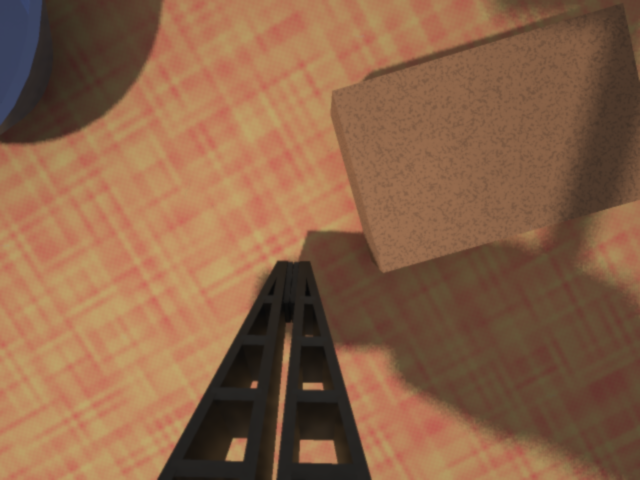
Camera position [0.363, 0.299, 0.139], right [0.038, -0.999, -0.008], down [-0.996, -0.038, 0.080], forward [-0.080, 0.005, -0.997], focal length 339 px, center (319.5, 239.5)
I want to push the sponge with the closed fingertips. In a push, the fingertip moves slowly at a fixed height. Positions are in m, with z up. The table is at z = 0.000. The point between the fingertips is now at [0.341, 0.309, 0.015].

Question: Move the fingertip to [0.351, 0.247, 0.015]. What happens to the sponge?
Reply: It slides, and turns counterclockwise by about 25° (seen from above).
